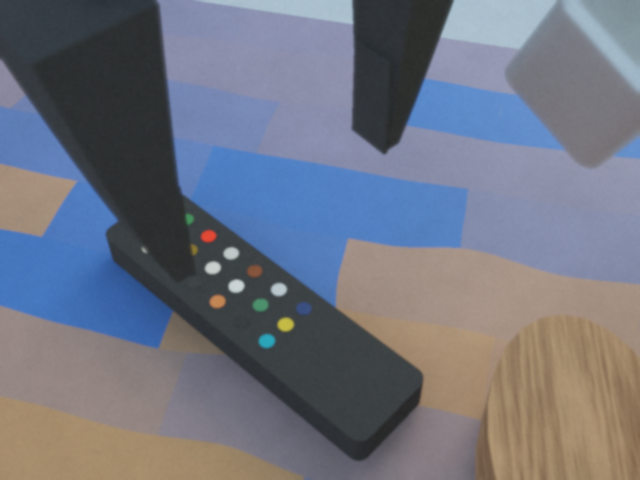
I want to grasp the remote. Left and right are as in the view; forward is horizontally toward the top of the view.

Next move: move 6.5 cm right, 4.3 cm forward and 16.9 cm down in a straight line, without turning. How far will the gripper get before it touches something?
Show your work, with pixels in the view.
Path of the gripper's tip: [279, 197] to [430, 368]
Height above the table: 14.9 cm to -2.0 cm
After 14.6 cm, a finger hits the remote at [356, 401].
Answer: About 14.6 cm
